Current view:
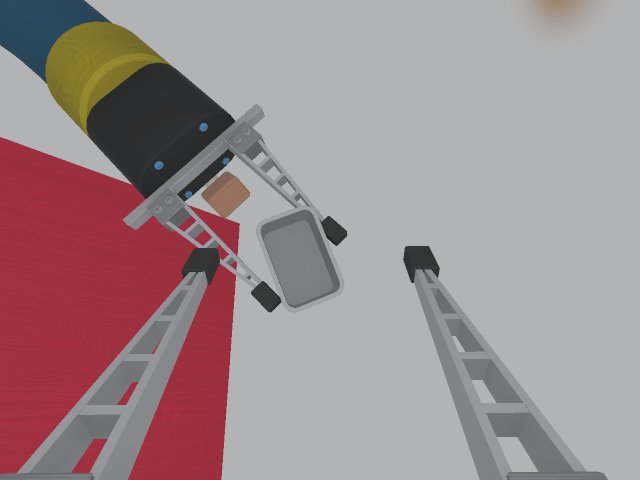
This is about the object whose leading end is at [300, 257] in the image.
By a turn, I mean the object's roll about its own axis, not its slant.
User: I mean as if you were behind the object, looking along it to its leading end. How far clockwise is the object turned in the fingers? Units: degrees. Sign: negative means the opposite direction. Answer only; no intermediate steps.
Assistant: -24

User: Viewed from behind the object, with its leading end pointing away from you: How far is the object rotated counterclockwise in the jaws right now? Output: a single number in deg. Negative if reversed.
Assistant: 24
